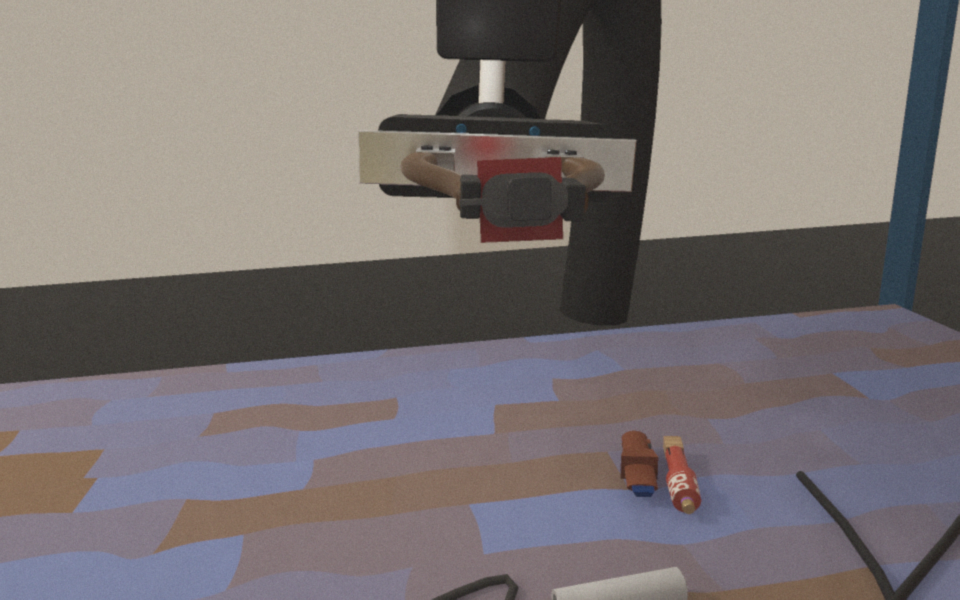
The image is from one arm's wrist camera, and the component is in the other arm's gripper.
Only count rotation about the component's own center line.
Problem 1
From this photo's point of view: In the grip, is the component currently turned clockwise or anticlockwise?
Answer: Anticlockwise
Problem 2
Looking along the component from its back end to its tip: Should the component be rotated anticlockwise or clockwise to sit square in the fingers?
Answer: Anticlockwise
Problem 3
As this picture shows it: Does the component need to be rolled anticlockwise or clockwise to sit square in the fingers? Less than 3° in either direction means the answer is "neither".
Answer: Clockwise
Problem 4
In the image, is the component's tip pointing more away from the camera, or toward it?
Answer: Toward
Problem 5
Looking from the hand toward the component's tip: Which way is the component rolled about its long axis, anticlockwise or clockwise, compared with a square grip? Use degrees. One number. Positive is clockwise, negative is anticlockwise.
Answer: 4
